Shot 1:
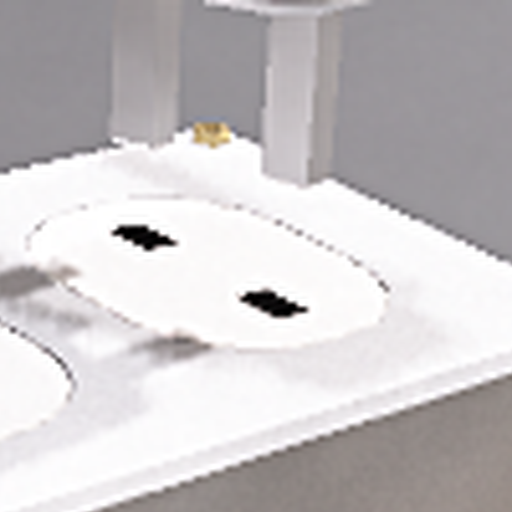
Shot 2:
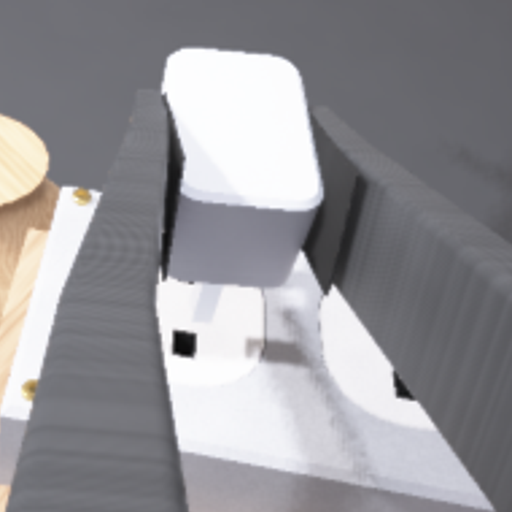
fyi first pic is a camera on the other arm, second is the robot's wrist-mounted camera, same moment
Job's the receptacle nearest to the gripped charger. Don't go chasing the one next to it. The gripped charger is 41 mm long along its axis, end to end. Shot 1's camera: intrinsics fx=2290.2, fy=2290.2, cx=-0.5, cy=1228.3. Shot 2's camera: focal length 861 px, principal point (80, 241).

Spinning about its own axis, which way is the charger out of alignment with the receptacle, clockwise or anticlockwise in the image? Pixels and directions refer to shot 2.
It's out anticlockwise.
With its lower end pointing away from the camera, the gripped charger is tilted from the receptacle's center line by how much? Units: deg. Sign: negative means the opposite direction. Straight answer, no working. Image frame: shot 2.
+6
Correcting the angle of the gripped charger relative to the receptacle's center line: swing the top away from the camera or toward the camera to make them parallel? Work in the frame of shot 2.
away
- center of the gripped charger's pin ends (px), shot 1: (217, 162)
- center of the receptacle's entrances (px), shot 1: (206, 269)
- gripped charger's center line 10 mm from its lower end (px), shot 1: (222, 64)
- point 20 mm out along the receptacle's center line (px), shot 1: (228, 83)
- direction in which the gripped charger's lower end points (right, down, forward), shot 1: [0.01, 0.77, 0.64]
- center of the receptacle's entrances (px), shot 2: (187, 306)
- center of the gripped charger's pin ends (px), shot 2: (197, 269)
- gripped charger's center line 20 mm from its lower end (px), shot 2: (217, 203)
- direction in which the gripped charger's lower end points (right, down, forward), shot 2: [-0.09, 0.66, 0.74]
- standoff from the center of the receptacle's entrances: 11.6 mm
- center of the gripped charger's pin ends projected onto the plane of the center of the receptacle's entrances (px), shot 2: (187, 307)
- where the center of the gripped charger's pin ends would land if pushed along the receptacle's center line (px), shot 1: (204, 268)
